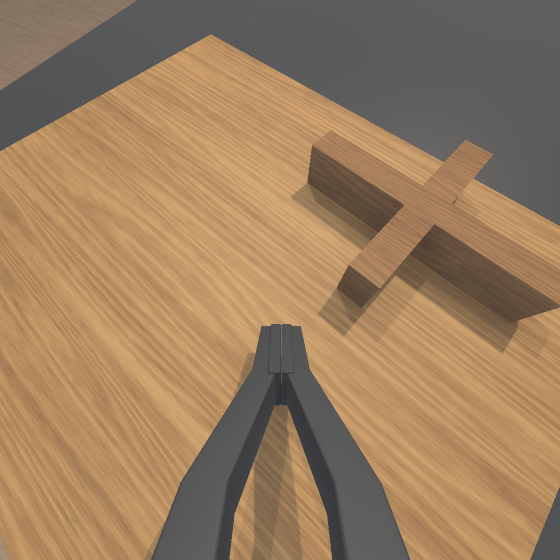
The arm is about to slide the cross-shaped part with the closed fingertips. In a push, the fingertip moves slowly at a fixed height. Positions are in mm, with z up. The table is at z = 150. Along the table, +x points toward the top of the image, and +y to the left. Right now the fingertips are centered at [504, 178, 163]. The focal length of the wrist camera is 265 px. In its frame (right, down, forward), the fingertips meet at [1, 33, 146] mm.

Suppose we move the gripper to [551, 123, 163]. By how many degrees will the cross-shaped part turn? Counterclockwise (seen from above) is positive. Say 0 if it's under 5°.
0
